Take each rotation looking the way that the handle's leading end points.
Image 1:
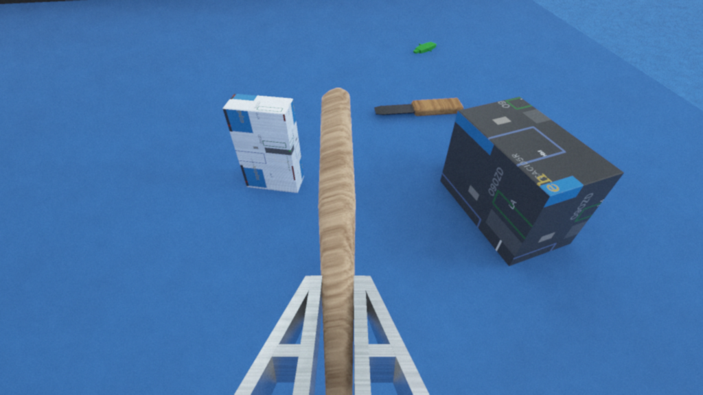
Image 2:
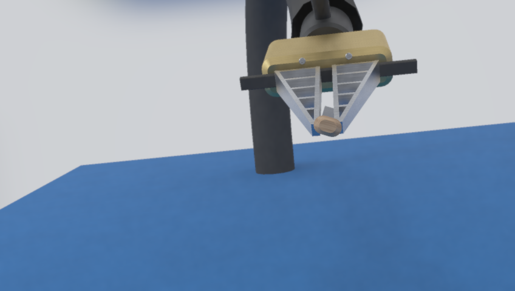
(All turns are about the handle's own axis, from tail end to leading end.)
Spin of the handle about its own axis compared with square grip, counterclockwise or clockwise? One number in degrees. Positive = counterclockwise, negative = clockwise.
22
